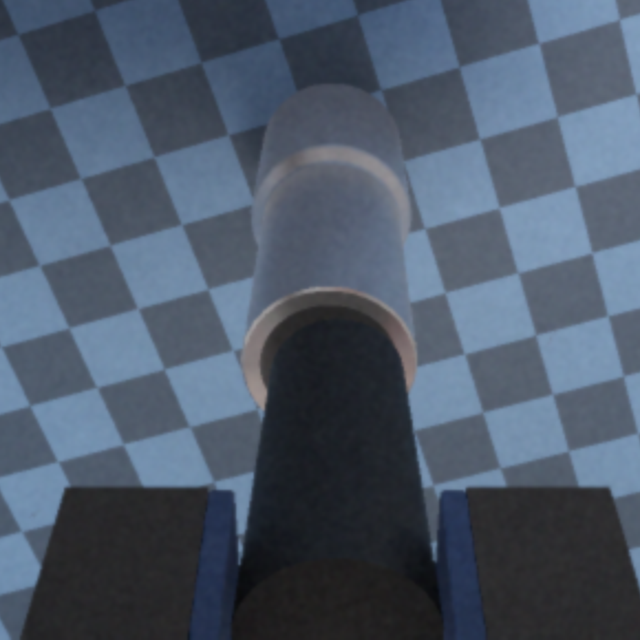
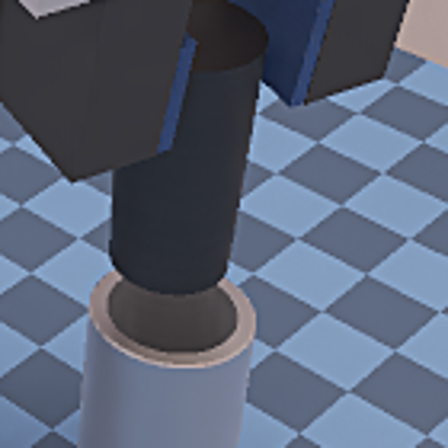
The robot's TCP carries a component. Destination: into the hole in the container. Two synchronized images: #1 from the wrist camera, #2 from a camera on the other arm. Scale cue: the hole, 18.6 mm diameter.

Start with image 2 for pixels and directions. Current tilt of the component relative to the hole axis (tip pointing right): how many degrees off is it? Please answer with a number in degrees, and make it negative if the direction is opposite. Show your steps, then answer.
Tip at (168, 256)
30 mm back along its center line: (186, 90)
If it were straight, that would be at (186, 90)
The difference has a component of 0.0 px left
At about 7.63 px/mm, that's 0.0 / 7.63 = 0.0 mm
Its rear end leans asin(0.0 / 30) = 0° that way
So: 0
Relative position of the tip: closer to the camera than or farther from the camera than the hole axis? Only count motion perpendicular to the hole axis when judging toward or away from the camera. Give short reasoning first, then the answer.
Image 2: tip at (168, 256), hole at (171, 310)
Image 1: tip at (337, 377), hole at (329, 365)
Let g be the gap along the axis, d the offset away from image 2's camera, and s the offset to the right in image 2
s ≈ -1.3 mm
In image 2 it looks 7.6 mm out along the axis: 0.75 g + 0.66 d = 7.6
In image 1 it looks 1.4 mm out along the axis: 0.56 g - 0.64 d + 0.52 s = 1.4
Solving: g = 7.3 mm, d = 3.2 mm
So: farther
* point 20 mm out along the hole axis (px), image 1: (327, 466)
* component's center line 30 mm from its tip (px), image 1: (337, 559)
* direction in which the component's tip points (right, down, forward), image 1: [0.00, -0.34, 0.94]
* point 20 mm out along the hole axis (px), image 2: (183, 204)
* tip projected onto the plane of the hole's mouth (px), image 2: (164, 294)
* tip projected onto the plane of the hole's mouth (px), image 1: (337, 344)
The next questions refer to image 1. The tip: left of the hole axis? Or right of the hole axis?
right
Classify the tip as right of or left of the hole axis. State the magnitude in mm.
right, 1.1 mm
